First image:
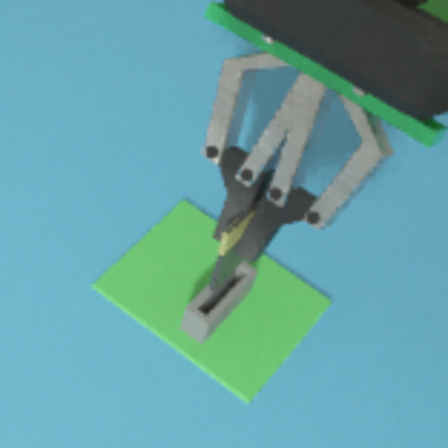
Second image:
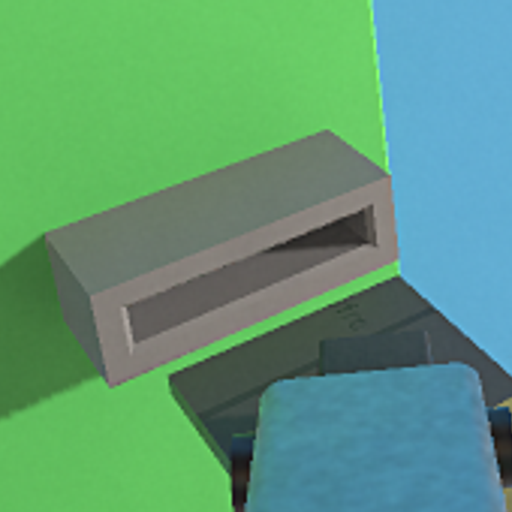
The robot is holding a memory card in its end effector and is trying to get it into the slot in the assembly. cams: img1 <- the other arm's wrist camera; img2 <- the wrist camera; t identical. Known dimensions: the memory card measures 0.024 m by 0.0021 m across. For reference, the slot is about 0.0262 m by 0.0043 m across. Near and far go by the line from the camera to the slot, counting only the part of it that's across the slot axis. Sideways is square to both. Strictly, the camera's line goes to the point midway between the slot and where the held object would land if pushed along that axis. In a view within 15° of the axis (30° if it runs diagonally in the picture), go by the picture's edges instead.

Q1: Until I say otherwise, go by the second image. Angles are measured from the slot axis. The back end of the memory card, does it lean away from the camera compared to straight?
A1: Yes
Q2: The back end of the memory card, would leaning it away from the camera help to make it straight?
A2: No
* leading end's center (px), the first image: (230, 271)
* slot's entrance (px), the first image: (222, 289)
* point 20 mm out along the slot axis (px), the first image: (233, 257)
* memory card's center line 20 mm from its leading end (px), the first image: (240, 236)
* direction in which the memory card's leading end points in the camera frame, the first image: [0.02, 0.64, 0.77]
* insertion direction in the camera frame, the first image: [-0.01, 0.62, 0.79]
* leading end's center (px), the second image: (289, 330)
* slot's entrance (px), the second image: (257, 276)
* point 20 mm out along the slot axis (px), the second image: (357, 378)
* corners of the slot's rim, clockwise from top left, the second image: (128, 310), (367, 211), (371, 246), (136, 348)
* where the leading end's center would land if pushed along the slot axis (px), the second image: (244, 282)
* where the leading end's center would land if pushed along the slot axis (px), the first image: (225, 286)
